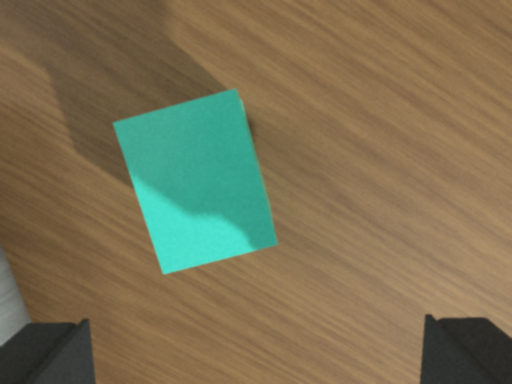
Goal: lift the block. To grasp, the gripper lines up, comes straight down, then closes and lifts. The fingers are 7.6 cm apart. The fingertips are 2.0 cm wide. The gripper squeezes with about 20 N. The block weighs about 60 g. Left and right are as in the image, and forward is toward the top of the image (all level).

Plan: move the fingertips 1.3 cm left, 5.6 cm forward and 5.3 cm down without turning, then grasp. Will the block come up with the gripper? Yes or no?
Yes

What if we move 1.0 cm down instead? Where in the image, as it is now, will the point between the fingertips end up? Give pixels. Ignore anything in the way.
(257, 331)

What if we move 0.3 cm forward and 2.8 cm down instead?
(256, 288)
